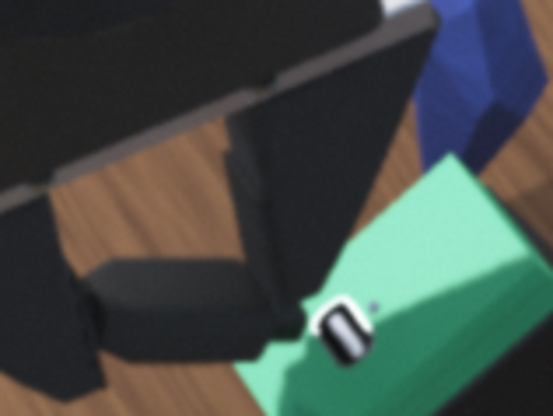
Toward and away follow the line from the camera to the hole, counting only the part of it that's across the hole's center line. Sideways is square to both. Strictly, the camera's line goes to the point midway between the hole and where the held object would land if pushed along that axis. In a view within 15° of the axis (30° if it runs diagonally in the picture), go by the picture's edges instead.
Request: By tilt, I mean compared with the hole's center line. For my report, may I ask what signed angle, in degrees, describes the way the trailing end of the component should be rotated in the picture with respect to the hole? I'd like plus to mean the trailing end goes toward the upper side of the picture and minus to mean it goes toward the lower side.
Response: +33°
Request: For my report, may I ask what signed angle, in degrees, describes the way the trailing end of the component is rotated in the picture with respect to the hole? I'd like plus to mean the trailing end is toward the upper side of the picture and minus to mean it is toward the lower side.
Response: -33°
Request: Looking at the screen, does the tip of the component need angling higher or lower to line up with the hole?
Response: Lower
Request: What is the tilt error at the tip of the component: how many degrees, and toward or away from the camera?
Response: 6° toward the camera
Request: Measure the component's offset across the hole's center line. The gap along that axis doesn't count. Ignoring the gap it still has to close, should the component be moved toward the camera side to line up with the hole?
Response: Yes
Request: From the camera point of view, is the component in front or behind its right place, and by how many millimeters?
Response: Behind, 4.8 mm
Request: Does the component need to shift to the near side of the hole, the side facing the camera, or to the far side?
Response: near
